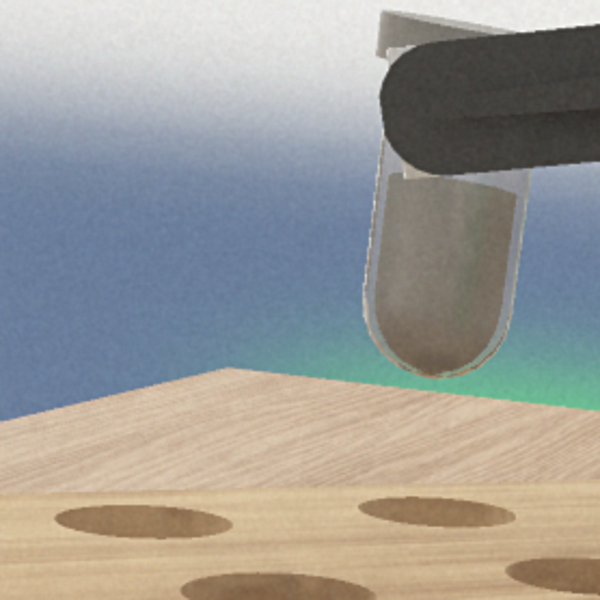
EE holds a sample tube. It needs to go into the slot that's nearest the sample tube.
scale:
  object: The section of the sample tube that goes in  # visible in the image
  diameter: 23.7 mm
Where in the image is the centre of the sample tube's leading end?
(428, 375)
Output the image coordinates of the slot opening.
(437, 511)
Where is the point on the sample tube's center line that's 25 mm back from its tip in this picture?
(448, 222)
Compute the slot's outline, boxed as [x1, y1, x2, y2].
[358, 496, 515, 527]
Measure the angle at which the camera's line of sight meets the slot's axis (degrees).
79
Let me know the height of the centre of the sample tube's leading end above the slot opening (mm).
21.4
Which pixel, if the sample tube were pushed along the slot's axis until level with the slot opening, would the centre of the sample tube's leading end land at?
(421, 504)
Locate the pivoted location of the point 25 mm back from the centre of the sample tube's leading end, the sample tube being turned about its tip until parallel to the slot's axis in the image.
(437, 220)
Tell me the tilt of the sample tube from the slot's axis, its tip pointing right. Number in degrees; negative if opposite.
-4
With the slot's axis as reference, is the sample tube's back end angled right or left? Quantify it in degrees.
4° right
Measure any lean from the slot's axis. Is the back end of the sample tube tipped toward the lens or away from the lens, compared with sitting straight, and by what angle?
Toward the lens, 3°
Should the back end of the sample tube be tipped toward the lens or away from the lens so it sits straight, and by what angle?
Away from the lens, 3°
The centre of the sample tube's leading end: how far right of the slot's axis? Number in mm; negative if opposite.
-2.6
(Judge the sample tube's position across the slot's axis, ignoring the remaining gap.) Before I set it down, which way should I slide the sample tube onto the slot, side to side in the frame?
Right
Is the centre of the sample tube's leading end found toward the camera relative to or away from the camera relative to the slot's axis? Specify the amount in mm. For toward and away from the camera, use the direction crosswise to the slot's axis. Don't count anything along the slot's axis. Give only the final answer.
5.9 mm away
